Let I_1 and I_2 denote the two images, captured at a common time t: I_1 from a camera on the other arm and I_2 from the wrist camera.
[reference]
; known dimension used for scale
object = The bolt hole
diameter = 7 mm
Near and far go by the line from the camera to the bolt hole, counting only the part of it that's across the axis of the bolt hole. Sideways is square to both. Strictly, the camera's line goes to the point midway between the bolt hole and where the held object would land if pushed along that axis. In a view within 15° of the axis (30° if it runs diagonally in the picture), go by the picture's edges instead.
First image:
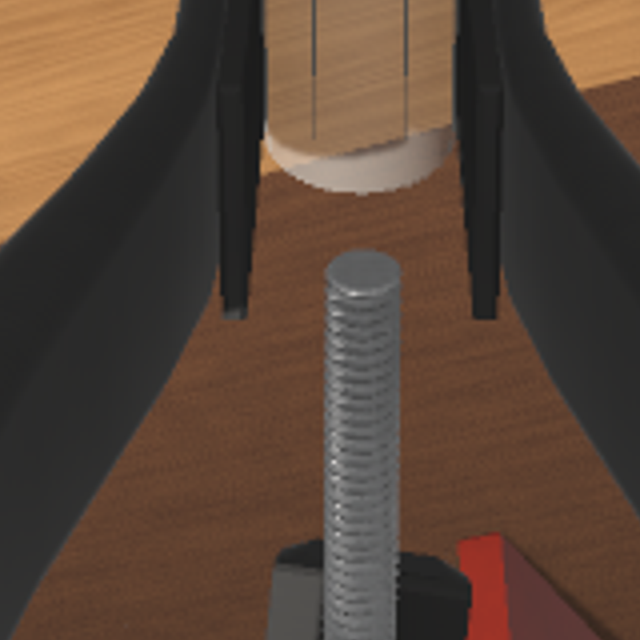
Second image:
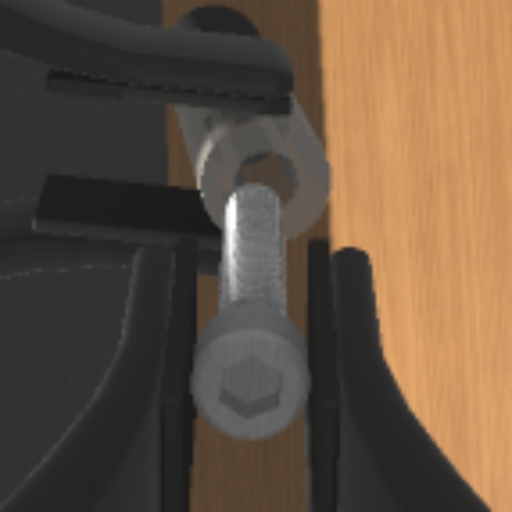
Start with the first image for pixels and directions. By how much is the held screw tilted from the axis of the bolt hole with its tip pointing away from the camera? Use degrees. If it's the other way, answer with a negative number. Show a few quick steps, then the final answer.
Tip at (363, 269)
30 mm back along its center line: (360, 598)
If it were straight, that would be at (363, 561)
The difference has a component of 39.1 px nearer to the camera
At about 10.18 px/mm, that's 39.1 / 10.18 = 3.8 mm
Its back end leans asin(3.8 / 30) = 7° that way, so its tip points further from the camera
Answer: +7
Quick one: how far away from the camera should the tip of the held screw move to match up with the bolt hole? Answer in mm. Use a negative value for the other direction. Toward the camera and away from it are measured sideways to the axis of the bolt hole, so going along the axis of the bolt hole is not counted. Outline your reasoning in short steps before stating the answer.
The first image: tip at (363, 269), bolt hole at (359, 132)
The second image: tip at (254, 209), bolt hole at (266, 182)
Let g be the gap along the axis, d the offset away from the first image's camera, and s the offset to the right in the first image
s ≈ 0.3 mm
In the first image it looks 10.1 mm out along the axis: 0.8 g - 0.59 d = 10.1
In the second image it looks -2.3 mm across the axis (right is positive): 0.88 d + 0.47 s = -2.3
Solving: g = 10.6 mm, d = -2.8 mm
Answer: +2.8
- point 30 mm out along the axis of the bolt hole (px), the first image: (359, 437)
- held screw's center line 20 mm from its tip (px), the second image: (252, 280)
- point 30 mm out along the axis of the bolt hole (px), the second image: (308, 283)
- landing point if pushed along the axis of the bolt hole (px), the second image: (242, 177)
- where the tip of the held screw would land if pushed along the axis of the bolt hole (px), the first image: (363, 154)
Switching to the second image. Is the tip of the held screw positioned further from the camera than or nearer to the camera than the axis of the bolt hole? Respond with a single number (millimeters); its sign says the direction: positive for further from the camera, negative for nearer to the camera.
-1.5
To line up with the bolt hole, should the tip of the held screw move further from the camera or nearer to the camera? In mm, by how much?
1.5 mm further
